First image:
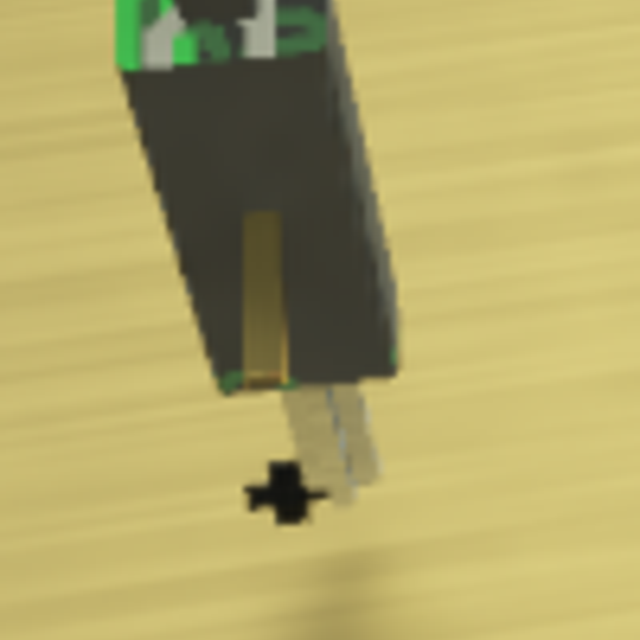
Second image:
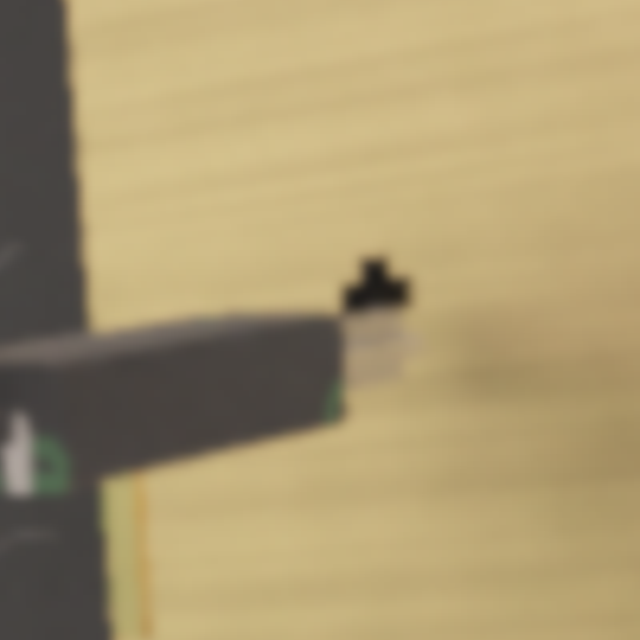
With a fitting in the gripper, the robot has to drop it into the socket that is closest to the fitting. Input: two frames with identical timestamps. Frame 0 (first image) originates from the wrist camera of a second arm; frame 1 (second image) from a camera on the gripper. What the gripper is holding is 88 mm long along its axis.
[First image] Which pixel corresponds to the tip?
(344, 478)
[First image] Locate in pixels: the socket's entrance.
(289, 491)
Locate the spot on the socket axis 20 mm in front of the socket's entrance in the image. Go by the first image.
(256, 255)
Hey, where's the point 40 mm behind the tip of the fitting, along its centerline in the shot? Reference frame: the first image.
(228, 36)
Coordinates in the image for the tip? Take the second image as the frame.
(394, 343)
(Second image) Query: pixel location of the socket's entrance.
(376, 295)
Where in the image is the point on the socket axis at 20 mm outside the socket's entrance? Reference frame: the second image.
(222, 276)
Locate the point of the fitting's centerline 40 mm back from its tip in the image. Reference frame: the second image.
(11, 421)
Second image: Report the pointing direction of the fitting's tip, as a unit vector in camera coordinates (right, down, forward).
[0.67, -0.13, 0.74]
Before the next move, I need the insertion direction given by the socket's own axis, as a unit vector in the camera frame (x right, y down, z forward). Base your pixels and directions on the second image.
[0.62, 0.02, 0.78]
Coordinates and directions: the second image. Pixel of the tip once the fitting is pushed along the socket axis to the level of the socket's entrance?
(426, 347)
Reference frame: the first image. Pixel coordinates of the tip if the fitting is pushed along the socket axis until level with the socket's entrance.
(350, 529)
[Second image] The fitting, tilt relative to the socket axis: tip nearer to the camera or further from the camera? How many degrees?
Nearer, 2.7°
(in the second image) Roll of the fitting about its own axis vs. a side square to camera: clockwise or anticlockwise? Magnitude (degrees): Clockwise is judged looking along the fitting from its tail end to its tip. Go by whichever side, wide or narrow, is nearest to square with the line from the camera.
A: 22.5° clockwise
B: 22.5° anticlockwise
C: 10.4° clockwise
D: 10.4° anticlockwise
C
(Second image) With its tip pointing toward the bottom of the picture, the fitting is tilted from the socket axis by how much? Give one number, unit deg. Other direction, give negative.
-8.9
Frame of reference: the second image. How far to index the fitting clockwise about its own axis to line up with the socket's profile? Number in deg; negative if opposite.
-6.7
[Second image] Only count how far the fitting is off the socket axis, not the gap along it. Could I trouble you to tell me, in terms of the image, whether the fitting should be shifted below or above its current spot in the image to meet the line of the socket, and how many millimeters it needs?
Above, 2.9 mm
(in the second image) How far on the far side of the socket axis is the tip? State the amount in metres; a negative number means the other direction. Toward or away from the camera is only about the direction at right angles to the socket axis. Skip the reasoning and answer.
-0.0039
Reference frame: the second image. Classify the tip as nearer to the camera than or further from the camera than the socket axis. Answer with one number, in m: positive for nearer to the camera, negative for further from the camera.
0.0039
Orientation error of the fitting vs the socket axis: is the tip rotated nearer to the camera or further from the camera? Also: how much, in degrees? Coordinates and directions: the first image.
Further, 8.2°
